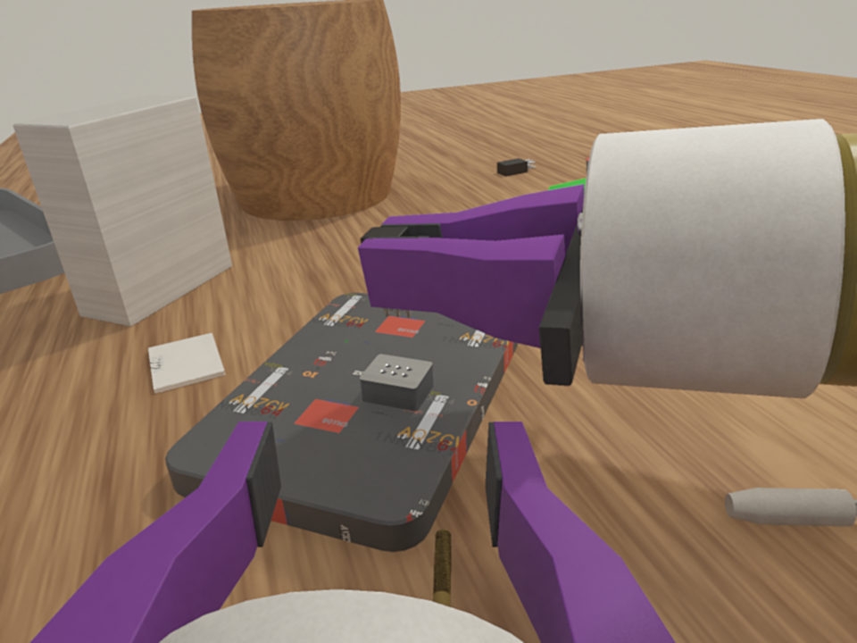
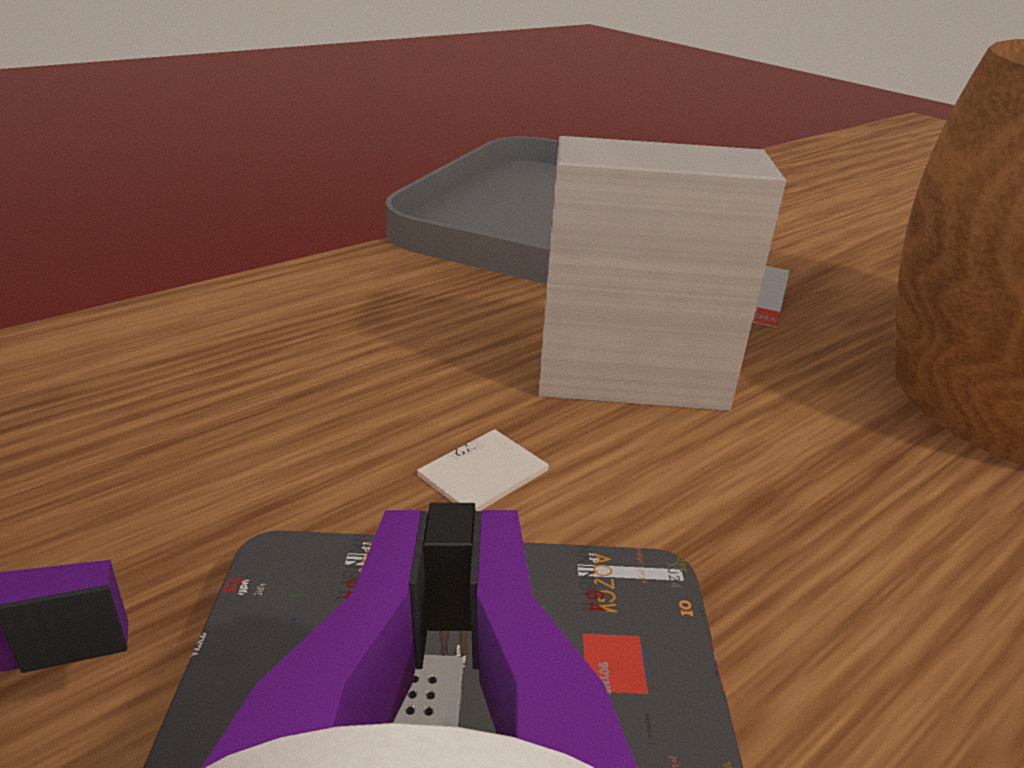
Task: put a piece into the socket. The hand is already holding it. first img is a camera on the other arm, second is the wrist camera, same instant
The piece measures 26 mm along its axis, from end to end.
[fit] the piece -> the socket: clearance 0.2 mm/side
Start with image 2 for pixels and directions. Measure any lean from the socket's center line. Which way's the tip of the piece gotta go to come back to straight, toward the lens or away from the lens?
Away
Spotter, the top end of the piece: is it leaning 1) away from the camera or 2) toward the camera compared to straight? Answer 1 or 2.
1
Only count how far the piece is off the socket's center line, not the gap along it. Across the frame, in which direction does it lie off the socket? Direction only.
right
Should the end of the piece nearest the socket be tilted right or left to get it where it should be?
left
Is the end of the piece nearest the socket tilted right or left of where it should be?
right
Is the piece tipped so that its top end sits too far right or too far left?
left
